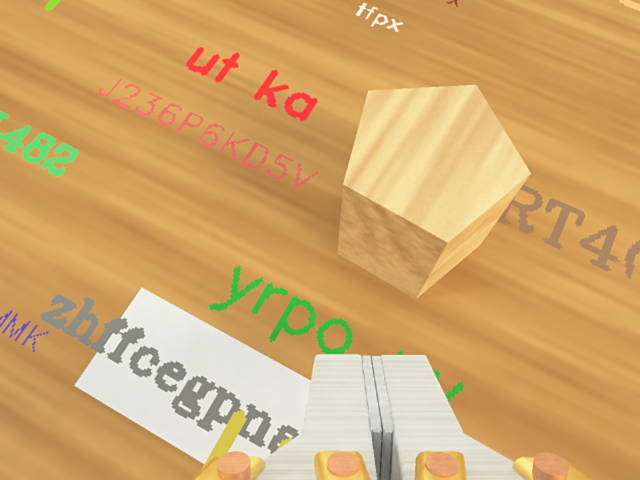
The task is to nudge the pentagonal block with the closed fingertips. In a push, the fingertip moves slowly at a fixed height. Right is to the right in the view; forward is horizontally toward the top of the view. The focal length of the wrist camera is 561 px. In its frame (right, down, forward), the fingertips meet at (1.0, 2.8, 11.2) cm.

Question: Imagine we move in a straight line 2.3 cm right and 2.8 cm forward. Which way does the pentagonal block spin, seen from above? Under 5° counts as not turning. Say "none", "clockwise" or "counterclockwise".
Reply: counterclockwise
